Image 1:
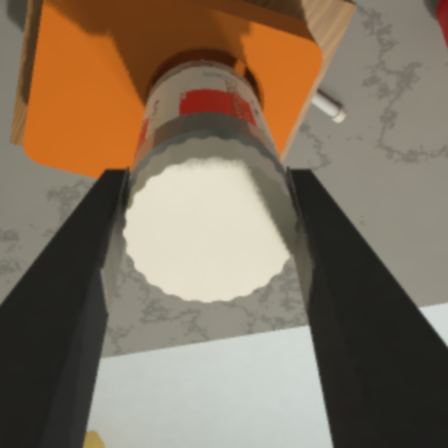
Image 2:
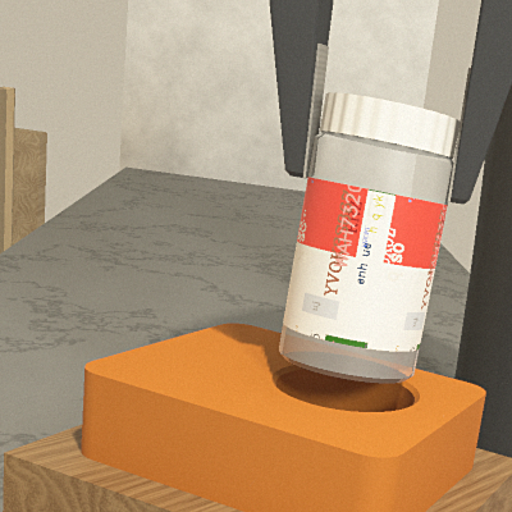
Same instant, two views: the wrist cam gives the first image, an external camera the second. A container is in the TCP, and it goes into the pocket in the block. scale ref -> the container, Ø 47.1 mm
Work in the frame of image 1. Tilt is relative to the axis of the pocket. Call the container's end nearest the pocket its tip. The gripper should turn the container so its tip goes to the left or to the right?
So the tip goes to the right.

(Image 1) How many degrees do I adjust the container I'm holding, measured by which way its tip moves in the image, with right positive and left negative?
2.0°

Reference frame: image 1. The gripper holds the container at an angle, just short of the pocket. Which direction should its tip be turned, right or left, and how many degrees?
Right, 2.0 degrees

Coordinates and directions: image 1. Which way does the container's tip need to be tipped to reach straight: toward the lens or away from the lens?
Toward the lens, by 6.4°.

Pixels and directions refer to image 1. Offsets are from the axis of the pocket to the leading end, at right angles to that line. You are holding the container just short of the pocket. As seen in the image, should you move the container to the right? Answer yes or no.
Yes
